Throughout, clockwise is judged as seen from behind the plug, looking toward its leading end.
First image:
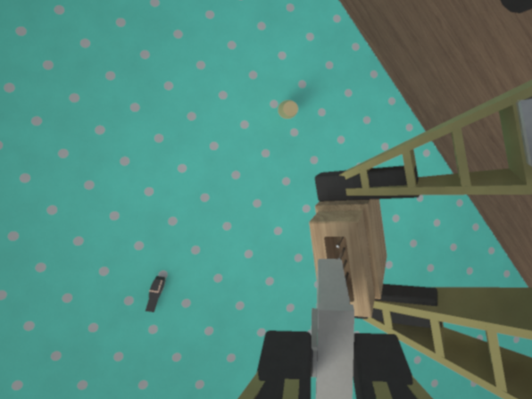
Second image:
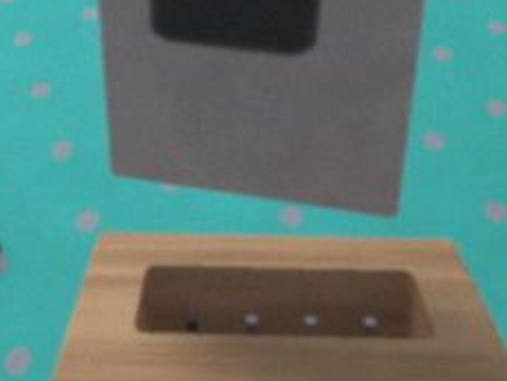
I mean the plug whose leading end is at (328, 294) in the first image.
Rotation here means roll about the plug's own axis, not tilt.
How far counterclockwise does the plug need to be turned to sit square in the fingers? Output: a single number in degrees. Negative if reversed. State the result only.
0.0
